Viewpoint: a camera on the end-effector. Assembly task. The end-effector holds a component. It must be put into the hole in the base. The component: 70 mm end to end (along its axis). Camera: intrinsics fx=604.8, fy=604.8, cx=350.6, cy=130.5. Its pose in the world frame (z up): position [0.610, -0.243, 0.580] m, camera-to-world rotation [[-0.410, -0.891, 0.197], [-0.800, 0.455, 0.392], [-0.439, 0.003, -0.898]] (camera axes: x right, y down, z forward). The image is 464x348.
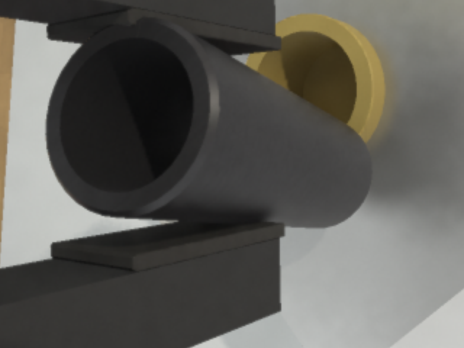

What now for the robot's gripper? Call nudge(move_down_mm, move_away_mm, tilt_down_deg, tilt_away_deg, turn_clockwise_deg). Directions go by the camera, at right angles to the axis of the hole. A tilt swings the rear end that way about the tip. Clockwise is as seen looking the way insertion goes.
nudge(-19.8, 9.6, 10, 8, 0)
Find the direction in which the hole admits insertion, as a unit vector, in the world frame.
[0.00, 0.00, -1.00]
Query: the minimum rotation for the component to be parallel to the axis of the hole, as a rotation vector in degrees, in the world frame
[-12, -5, 0]
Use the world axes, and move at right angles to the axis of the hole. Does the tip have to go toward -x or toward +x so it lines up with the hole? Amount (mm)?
22 mm +x
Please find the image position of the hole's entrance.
[302, 90]
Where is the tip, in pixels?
[318, 172]
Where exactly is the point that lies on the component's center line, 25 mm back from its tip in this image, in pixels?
[273, 158]
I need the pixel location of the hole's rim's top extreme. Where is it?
[302, 31]
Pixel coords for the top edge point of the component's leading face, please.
[322, 117]
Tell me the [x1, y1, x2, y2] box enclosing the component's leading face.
[268, 118, 372, 228]
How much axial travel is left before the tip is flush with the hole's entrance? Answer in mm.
9 mm
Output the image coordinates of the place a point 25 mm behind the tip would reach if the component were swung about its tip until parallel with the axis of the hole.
[256, 180]
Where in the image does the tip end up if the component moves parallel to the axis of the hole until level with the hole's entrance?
[336, 170]
